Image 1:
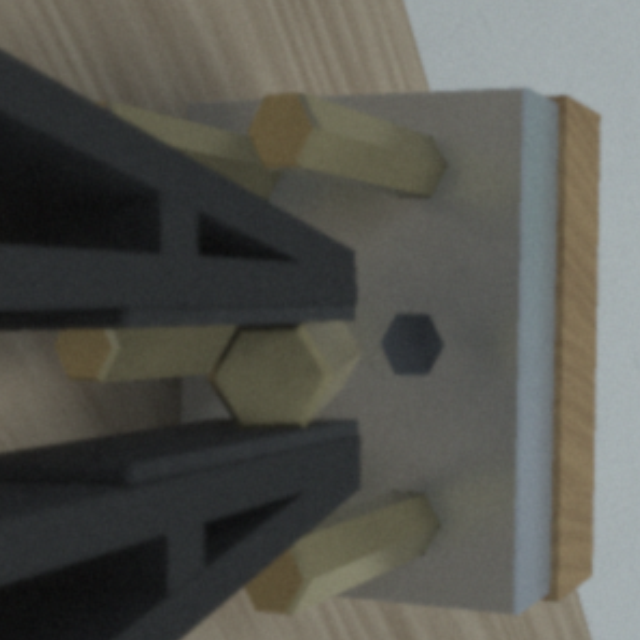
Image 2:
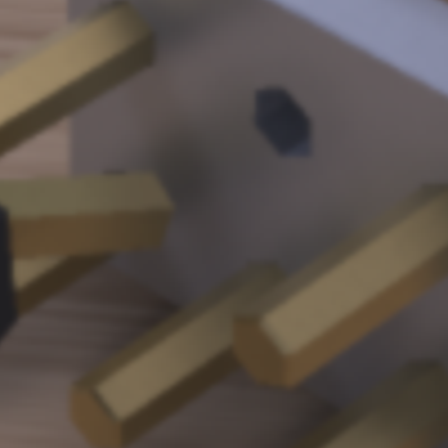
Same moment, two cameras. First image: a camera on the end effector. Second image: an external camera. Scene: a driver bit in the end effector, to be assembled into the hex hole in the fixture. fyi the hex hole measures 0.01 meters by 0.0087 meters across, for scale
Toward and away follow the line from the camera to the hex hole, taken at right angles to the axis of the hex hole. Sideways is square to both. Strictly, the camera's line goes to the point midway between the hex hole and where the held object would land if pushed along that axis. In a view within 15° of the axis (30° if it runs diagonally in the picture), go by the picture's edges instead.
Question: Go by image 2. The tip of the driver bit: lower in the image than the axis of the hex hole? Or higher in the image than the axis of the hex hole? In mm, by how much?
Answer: Higher, 0.1 mm
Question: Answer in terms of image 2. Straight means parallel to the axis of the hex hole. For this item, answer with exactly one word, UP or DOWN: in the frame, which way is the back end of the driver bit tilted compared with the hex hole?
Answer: UP
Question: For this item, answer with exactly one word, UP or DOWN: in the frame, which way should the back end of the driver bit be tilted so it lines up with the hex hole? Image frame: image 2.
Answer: DOWN
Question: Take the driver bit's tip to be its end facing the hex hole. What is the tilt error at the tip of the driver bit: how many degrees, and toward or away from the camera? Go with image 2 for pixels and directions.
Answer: 22° away from the camera
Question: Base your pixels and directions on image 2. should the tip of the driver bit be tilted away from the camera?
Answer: no
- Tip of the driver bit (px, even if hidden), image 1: [320, 353]
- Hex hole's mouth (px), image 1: [411, 344]
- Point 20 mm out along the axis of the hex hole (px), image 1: [332, 349]
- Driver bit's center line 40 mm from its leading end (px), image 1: [274, 375]
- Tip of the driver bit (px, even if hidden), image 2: [143, 211]
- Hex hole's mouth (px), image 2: [282, 122]
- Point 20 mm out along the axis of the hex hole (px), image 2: [161, 200]
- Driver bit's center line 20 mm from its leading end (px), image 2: [26, 219]
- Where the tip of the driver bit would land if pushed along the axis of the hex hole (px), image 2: [285, 120]
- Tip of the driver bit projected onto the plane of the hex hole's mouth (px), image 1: [415, 347]
